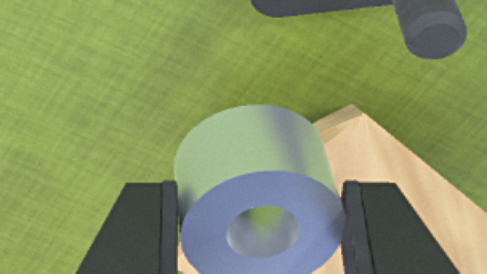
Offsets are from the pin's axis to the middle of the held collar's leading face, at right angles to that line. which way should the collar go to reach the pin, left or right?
right
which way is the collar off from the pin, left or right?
left
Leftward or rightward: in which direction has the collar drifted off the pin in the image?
Leftward
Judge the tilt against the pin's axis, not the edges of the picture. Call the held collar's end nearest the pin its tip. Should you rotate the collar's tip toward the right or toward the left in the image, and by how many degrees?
Toward the right, 5°
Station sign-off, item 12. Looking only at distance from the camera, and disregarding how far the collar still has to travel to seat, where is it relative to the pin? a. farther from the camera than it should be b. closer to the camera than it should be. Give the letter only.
a
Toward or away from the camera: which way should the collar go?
Toward the camera
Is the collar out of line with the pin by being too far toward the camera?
No
